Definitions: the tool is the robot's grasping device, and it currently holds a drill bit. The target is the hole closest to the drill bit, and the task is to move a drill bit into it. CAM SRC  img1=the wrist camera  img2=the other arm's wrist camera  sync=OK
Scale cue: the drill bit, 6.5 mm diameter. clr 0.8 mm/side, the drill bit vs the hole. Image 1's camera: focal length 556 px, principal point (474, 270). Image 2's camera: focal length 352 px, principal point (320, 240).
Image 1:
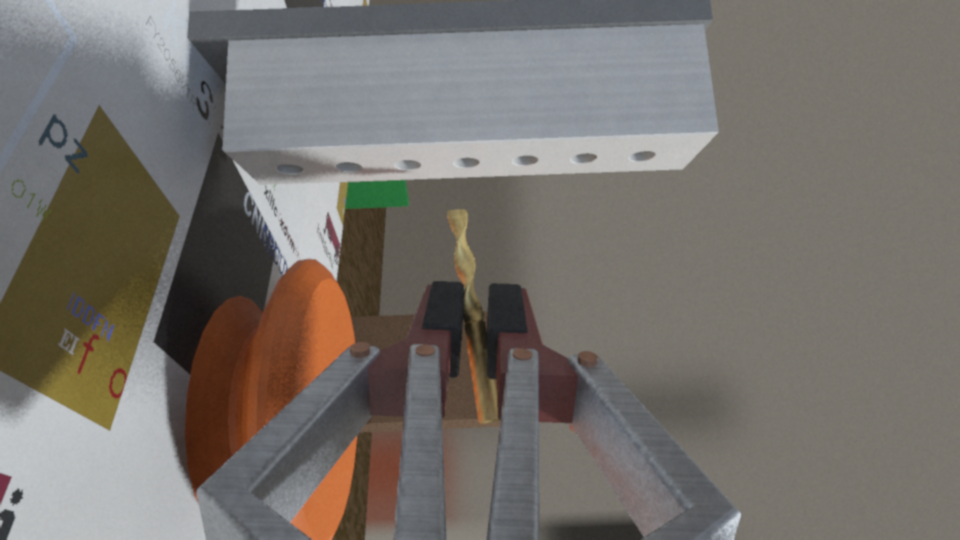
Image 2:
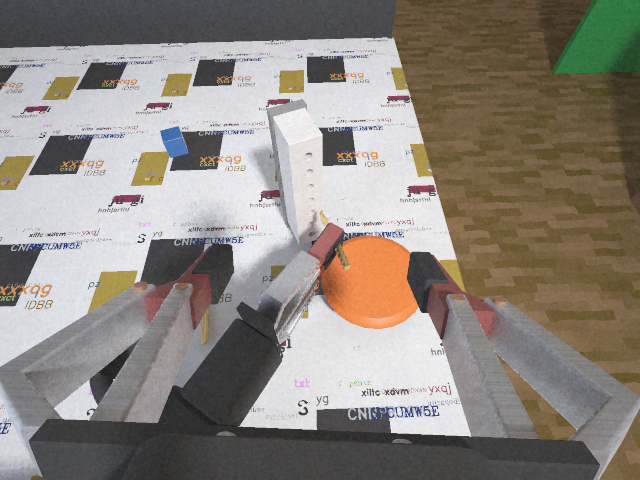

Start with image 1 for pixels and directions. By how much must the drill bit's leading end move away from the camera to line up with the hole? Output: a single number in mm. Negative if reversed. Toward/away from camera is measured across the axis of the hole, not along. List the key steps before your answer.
Image 1: leading end at (456, 211), hole at (466, 163)
Image 2: leading end at (321, 212), hole at (310, 200)
Let g be the gap along the axis, d the offset away from image 1's camera, and s the offset to the right in image 1
s ≈ -3.6 mm
In image 1 it looks 15.1 mm out along the axis: 0.92 g + 0.38 d = 15.1
In image 2 it looks 3.7 mm across the axis (right is positive): 0.96 d + 0.29 s = 3.7
Solving: g = 14.4 mm, d = 4.9 mm
=> -4.9
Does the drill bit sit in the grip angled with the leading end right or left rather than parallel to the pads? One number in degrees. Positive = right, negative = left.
-11
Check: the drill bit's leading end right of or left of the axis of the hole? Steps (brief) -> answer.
Leading end at (456, 211), hole at (466, 163)
Gap along the axis ≈ 14.3 mm
Pushed straight in, it lands at (455, 169)
Its miss has a component of 11.4 px left
Scale that way ≈ 3.12 px/mm
Offset = 11.4 / 3.12 = 3.7 mm
=> left
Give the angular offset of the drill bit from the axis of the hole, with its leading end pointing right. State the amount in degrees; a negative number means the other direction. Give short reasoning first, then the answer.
Leading end at (456, 211)
50 mm back along its center line: (481, 366)
If it were straight, that would be at (462, 369)
The difference has a component of 19.1 px right
At about 3.35 px/mm, that's 19.1 / 3.35 = 5.7 mm
Its tail end leans asin(5.7 / 50) = 7° that way, so its leading end points left
=> -7
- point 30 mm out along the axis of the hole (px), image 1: (470, 255)
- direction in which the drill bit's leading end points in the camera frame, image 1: [-0.15, -0.95, 0.28]
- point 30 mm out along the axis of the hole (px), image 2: (323, 224)
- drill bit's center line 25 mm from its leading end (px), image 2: (330, 231)
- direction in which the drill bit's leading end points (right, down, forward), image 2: [-0.32, -0.73, 0.61]
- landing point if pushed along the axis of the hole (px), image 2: (315, 201)
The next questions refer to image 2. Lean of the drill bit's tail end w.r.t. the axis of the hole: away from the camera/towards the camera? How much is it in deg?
8° towards
